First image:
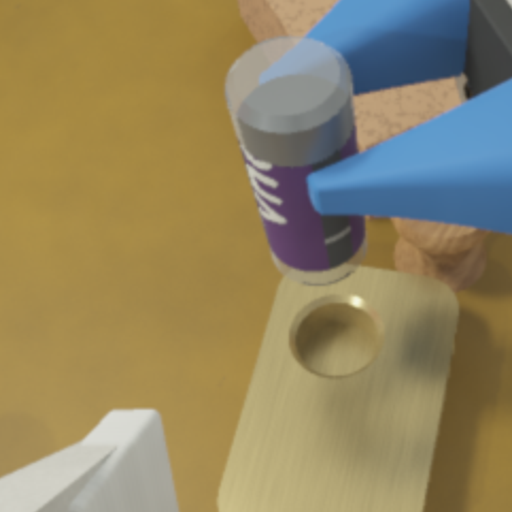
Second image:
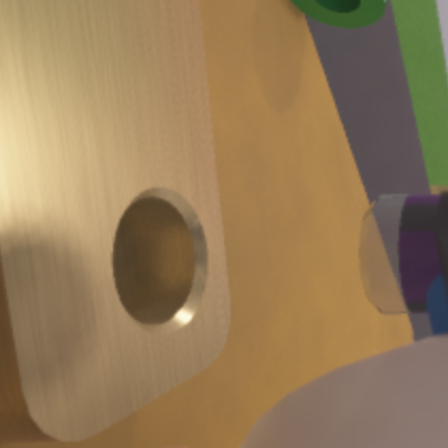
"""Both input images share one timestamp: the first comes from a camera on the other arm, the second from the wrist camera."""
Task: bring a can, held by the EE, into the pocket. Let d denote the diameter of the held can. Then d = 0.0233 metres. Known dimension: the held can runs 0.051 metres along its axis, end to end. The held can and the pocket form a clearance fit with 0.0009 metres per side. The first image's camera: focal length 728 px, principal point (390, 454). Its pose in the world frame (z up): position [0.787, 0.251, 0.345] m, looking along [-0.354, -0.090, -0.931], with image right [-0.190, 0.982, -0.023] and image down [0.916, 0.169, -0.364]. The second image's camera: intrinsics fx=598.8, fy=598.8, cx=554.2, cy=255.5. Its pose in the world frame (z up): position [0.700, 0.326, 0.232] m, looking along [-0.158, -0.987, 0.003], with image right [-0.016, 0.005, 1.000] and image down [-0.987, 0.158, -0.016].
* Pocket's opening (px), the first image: (336, 335)
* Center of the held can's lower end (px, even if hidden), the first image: (320, 250)
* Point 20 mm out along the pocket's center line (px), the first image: (329, 297)
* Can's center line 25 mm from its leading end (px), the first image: (306, 177)
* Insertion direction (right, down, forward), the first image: [0.02, 0.36, 0.93]
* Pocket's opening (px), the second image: (166, 260)
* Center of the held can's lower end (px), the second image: (374, 255)
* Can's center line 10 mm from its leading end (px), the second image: (425, 254)
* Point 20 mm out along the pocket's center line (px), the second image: (268, 259)
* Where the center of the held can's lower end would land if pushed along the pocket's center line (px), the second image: (166, 258)
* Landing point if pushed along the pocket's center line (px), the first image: (335, 336)
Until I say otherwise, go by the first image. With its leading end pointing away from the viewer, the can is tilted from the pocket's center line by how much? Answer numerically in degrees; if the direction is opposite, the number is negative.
0
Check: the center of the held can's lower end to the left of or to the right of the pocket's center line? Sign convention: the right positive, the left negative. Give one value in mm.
-0.3
